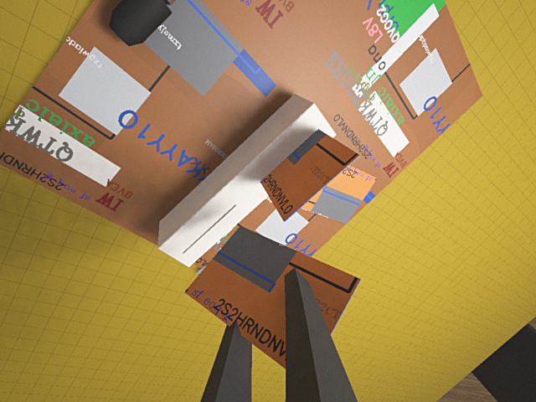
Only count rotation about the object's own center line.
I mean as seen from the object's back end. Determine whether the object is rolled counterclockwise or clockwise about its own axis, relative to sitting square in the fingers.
Clockwise

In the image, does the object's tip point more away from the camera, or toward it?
Away
